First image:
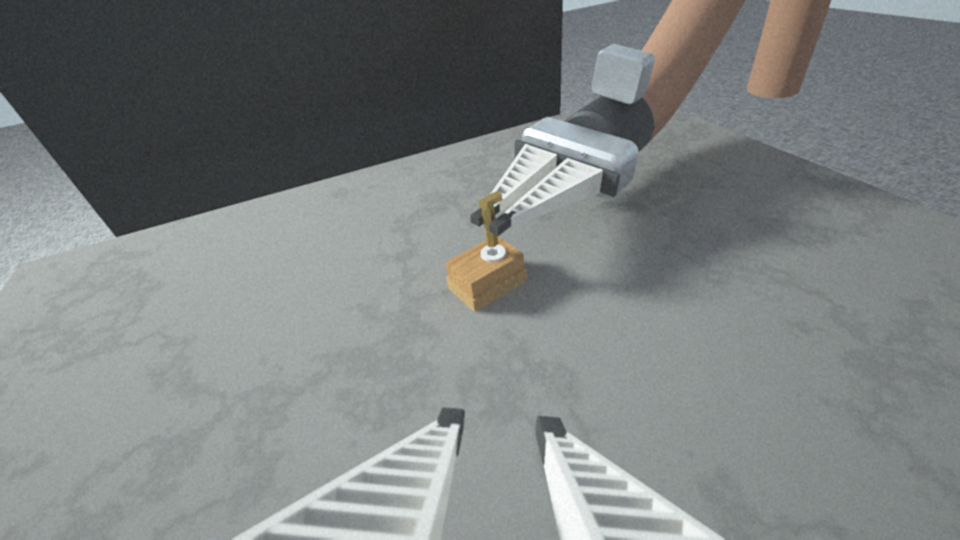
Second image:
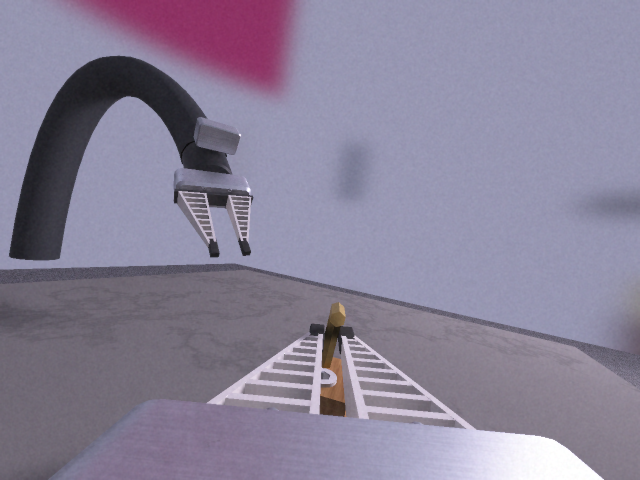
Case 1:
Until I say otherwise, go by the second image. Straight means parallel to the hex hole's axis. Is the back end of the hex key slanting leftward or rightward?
It slants rightward.
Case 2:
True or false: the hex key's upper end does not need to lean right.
true
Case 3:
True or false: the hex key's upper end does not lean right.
false
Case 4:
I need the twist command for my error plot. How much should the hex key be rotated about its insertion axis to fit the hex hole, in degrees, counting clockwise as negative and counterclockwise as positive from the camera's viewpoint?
-12°
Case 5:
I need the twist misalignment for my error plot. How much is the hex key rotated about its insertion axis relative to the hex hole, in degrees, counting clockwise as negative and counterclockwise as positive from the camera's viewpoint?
12°
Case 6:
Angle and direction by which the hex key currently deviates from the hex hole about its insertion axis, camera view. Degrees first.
12° counterclockwise
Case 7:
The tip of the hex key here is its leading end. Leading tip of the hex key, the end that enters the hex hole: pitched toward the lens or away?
Away
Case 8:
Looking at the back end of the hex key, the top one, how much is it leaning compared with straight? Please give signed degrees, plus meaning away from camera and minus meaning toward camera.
-4°
